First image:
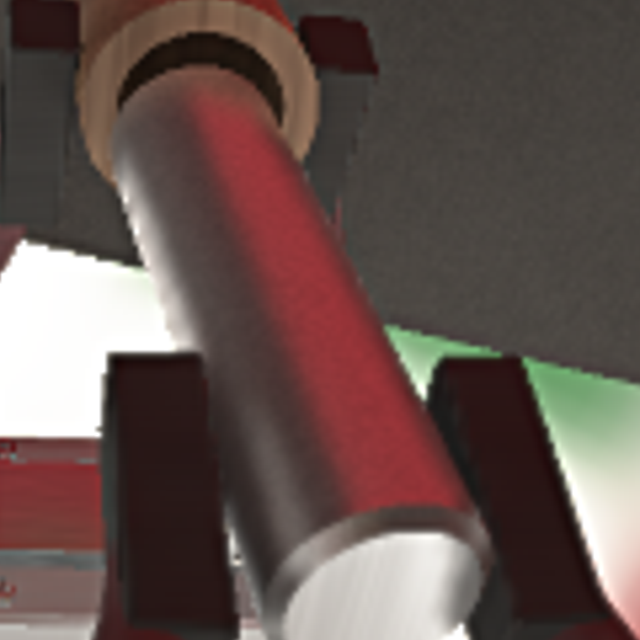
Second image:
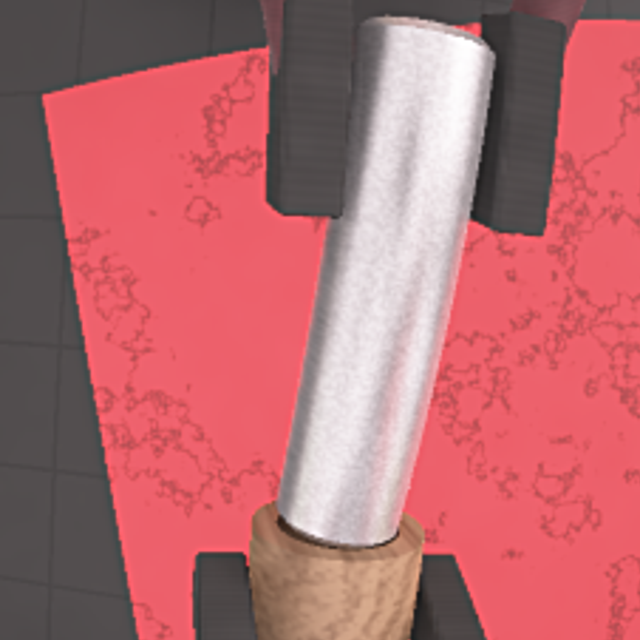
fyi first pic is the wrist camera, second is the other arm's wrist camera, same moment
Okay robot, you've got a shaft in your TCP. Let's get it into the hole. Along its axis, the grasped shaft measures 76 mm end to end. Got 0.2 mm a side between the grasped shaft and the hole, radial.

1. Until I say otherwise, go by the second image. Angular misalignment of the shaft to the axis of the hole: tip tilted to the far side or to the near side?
far side
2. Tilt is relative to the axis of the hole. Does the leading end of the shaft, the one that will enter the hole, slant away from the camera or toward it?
away
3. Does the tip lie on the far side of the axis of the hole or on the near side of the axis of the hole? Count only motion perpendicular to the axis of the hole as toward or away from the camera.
near side
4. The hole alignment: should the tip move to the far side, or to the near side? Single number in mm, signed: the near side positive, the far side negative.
-2.8
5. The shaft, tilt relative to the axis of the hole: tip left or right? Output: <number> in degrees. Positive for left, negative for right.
8
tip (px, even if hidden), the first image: [189, 134]
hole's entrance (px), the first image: [200, 111]
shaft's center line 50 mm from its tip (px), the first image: [302, 400]
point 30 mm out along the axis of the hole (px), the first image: [236, 227]
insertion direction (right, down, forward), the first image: [0.01, -0.51, 0.86]
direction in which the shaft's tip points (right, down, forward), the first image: [-0.09, -0.59, 0.80]
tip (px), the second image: [335, 522]
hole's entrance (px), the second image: [338, 524]
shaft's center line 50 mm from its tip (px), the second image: [399, 208]
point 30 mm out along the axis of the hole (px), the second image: [351, 342]
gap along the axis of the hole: 1.4 mm
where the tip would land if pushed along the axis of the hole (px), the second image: [334, 530]
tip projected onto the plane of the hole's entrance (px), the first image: [188, 130]
